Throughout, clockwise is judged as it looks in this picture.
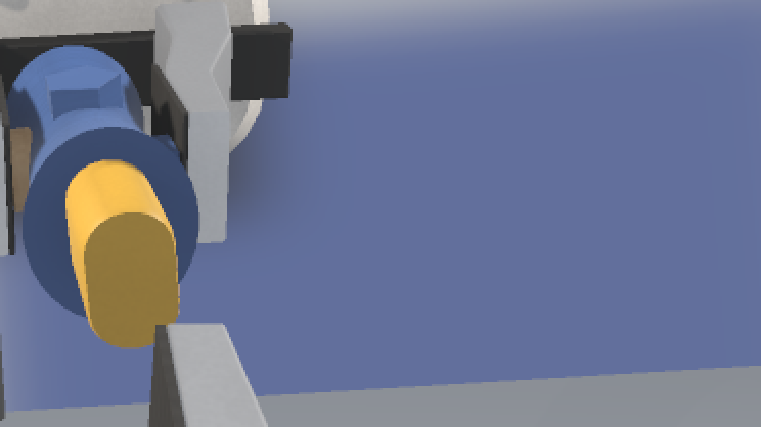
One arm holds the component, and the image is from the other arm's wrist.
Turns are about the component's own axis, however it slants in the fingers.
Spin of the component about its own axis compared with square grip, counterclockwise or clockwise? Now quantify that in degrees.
5° counterclockwise

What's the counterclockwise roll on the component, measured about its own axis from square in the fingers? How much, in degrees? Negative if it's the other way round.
5
